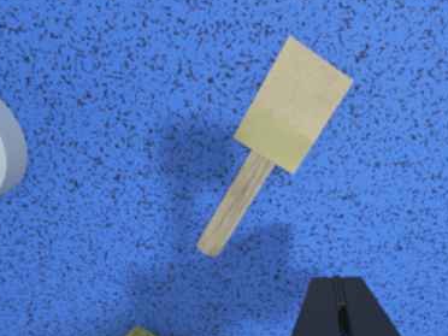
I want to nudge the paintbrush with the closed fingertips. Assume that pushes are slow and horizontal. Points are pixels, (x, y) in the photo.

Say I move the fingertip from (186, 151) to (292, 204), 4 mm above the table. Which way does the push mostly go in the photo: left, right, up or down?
right

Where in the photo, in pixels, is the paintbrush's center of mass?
(269, 147)

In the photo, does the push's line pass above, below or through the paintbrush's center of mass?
Below it

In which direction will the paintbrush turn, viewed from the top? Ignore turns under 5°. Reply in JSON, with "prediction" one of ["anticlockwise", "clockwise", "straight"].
{"prediction": "anticlockwise"}
